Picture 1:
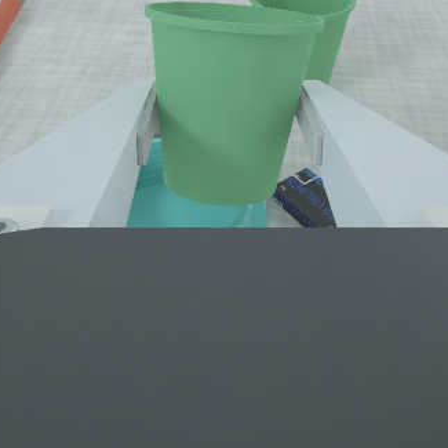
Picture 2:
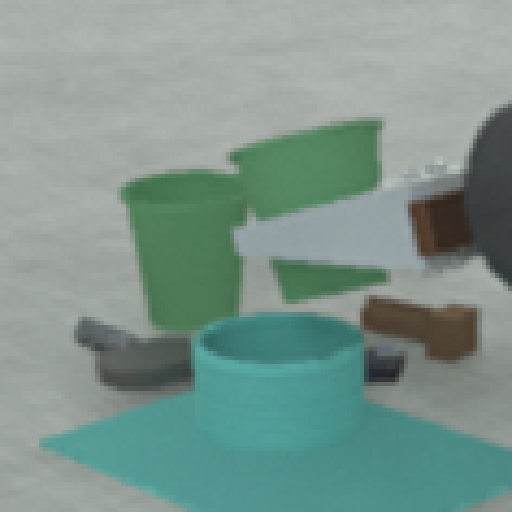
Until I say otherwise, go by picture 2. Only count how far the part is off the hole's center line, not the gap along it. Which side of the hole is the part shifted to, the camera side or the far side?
The far side, 2.9 mm.
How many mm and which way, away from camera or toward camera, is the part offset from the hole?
2.9 mm away from the camera.
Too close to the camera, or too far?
Too far.
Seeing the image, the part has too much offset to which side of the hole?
The right
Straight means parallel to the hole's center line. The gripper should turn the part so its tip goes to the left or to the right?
So the tip goes to the left.
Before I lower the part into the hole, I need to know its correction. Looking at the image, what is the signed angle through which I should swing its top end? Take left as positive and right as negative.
-10°
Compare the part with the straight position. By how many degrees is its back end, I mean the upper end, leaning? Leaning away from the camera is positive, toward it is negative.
+18°
